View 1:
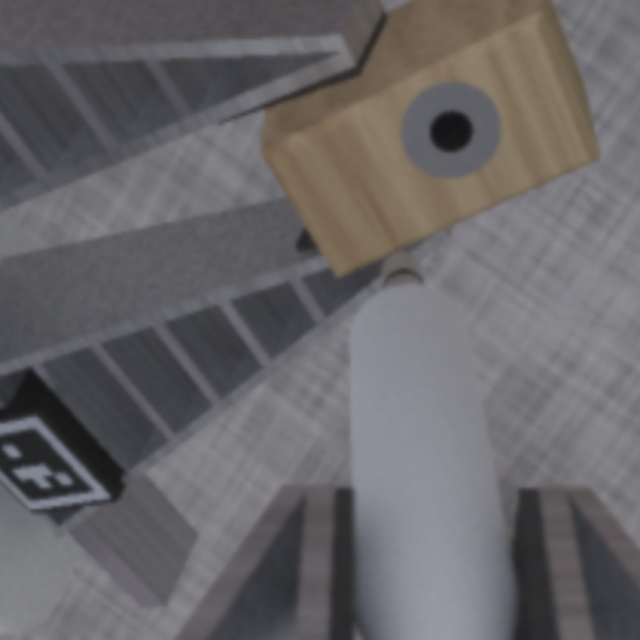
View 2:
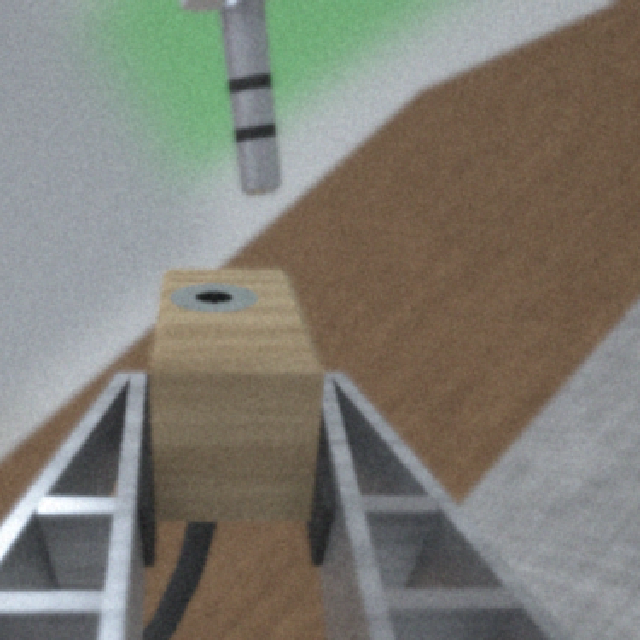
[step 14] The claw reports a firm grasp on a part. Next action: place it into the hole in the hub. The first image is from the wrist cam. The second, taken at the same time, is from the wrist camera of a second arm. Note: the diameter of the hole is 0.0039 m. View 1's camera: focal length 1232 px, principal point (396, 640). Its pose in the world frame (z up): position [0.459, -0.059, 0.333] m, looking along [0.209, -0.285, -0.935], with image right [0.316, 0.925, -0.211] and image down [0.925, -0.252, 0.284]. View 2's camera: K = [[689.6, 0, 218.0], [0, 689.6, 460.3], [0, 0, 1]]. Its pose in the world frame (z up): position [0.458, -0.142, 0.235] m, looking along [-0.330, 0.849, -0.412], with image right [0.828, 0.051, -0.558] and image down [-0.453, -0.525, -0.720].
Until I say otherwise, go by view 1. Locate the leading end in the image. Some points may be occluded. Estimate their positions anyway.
(401, 269)
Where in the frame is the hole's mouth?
(451, 131)
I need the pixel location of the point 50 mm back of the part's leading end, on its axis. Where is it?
(439, 632)
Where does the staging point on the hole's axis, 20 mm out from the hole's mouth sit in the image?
(460, 259)
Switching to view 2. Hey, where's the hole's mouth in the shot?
(214, 297)
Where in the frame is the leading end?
(261, 193)
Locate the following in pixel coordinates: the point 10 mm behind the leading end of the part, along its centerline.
(247, 58)
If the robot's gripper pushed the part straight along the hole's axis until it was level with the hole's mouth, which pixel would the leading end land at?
(256, 321)
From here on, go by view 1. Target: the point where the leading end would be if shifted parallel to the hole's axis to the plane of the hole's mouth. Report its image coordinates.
(400, 199)
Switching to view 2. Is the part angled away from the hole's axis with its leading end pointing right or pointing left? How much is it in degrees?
right, 9°
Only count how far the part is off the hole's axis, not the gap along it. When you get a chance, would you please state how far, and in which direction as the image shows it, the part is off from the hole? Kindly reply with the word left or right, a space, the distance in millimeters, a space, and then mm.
right 4.2 mm
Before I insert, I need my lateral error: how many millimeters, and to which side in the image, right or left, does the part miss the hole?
4.2 mm, right
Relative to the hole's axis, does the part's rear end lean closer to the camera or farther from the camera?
farther
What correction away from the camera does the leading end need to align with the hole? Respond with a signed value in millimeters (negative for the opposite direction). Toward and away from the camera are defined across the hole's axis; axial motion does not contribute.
6.7
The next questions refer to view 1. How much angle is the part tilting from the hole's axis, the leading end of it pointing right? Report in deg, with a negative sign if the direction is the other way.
-2
